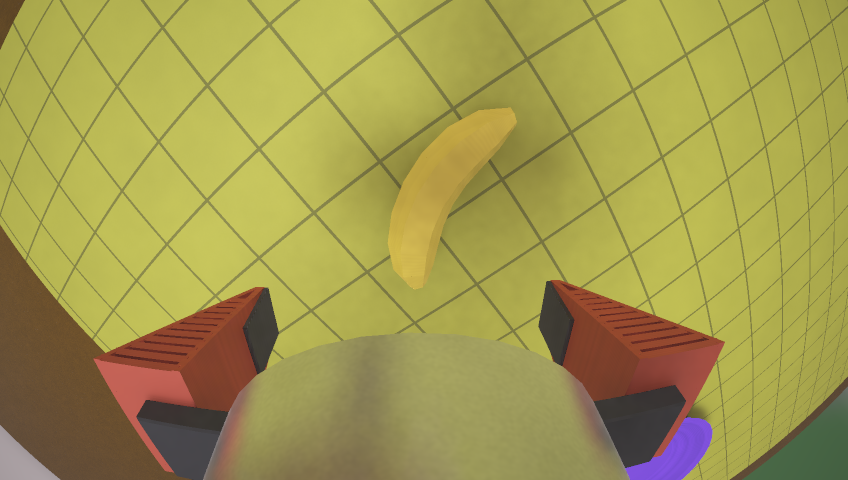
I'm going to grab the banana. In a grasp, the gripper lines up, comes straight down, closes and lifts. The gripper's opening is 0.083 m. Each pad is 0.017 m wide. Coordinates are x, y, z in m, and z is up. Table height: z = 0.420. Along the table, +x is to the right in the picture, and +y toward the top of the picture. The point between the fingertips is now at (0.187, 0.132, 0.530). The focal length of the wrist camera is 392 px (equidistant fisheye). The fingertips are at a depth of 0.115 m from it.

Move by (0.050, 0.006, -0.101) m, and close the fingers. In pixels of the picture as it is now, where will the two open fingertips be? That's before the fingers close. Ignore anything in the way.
(421, 188) and (568, 188)

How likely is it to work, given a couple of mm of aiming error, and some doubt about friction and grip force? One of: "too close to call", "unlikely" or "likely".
unlikely

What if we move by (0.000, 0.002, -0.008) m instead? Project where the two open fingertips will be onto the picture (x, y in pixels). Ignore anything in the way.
(280, 292) and (534, 285)

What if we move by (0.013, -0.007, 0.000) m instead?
(318, 328) and (576, 318)
